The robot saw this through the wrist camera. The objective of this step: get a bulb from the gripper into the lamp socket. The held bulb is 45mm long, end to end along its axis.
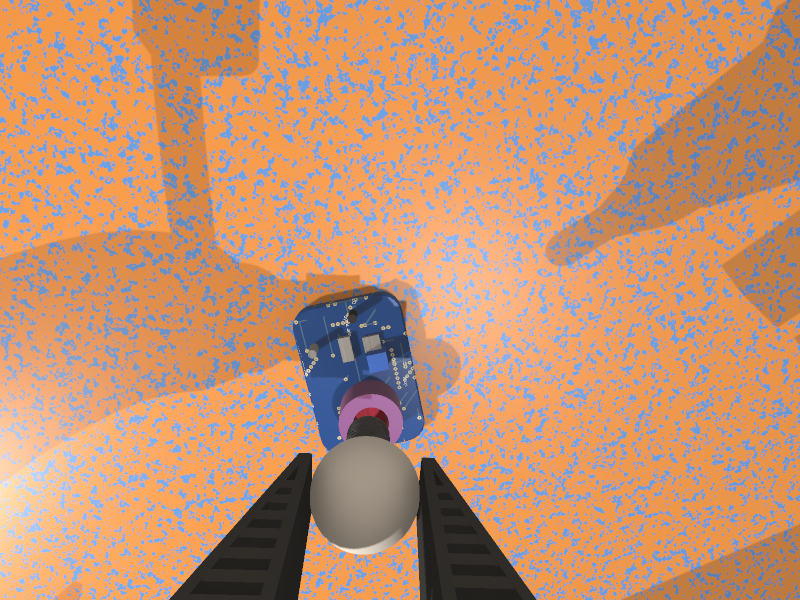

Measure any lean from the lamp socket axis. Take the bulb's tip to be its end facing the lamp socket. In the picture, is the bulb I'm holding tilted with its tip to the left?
No
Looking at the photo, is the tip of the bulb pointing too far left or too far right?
It's pointing too far right.
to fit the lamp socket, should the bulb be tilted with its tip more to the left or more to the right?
left
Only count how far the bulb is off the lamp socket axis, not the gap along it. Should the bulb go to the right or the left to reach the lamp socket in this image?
The right
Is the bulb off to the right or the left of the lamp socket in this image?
The left
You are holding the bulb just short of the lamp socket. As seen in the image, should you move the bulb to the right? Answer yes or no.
Yes
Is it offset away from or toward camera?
Toward
